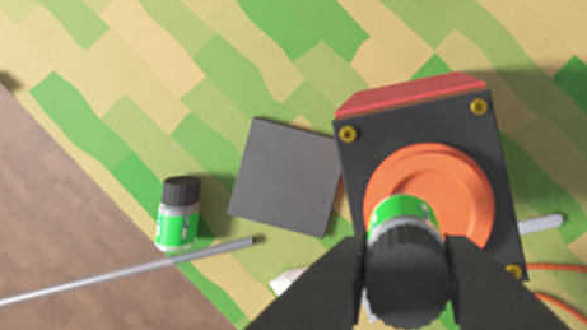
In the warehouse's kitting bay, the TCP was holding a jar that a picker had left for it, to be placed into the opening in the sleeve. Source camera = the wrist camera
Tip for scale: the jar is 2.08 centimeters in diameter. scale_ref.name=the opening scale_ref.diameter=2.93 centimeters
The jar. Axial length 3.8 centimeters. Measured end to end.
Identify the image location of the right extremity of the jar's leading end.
[431, 221]

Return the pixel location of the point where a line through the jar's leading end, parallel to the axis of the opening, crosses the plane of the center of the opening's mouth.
[403, 201]

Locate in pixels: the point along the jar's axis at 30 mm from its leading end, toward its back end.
[407, 271]

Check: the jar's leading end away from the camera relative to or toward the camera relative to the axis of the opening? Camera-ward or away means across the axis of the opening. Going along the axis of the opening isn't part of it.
Toward

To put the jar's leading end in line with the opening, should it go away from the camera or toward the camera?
Away

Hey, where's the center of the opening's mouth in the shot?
[430, 214]

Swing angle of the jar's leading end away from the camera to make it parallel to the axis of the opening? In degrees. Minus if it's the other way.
0

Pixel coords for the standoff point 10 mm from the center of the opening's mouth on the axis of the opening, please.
[432, 225]

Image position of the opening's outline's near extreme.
[426, 173]

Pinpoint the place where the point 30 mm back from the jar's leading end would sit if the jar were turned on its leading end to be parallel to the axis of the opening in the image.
[404, 271]

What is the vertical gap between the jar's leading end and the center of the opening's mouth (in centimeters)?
2.19 cm

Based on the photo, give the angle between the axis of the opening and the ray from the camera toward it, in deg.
20°

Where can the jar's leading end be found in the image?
[404, 224]
